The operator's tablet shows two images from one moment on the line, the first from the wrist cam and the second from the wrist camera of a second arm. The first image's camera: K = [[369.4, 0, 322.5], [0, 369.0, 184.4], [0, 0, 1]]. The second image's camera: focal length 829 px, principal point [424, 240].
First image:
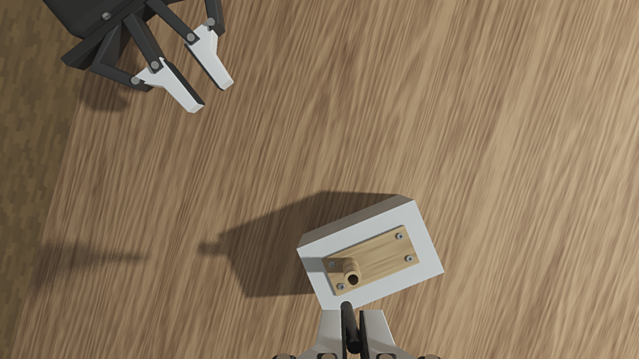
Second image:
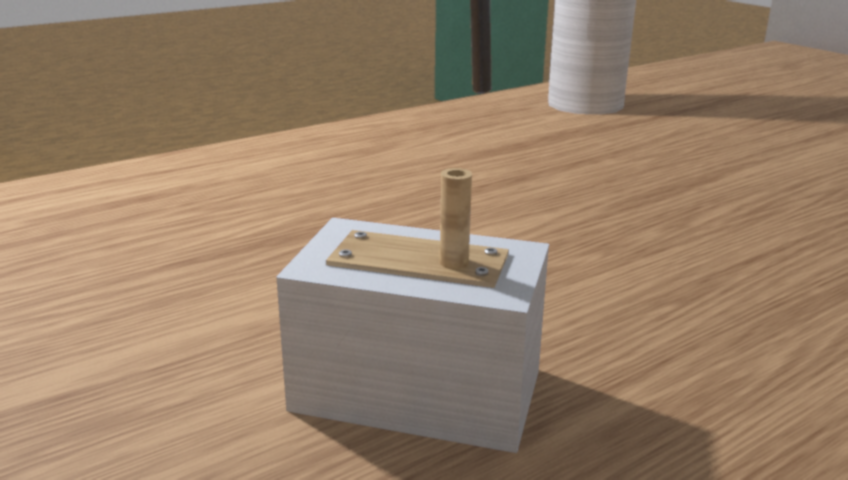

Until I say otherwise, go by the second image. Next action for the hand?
Swing the held rod's tail end 3 degrees right and 2 degrees away from the camera, pivoting on its tip. Shift the held rod 7.3 mm left and 1.6 mm towards the camera. Then guide it straight in.

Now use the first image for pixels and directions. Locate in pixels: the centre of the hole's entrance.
[353, 279]

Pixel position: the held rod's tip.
[346, 306]

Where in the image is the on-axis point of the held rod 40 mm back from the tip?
[352, 337]

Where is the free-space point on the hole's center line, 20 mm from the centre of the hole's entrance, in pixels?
[355, 291]

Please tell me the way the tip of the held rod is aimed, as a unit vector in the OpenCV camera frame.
[0.00, 0.02, 1.00]

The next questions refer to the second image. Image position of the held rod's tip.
[482, 91]

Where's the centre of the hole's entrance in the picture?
[456, 173]

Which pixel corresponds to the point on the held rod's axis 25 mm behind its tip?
[480, 12]

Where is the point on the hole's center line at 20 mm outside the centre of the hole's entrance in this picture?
[458, 114]

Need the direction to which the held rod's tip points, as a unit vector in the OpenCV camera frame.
[0.05, 0.89, 0.45]

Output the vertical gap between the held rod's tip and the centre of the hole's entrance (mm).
27.2 mm

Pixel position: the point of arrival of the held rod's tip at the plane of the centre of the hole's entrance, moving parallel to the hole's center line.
[478, 172]

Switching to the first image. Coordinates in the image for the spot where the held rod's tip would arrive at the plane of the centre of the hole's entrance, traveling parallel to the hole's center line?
[344, 289]

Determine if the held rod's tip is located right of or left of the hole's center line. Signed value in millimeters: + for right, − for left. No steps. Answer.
-5.9

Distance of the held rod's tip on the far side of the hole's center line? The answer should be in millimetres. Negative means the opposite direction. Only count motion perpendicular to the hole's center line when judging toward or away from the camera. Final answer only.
4.7

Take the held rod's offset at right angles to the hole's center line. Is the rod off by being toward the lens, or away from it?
Away from the lens, 4.7 mm.
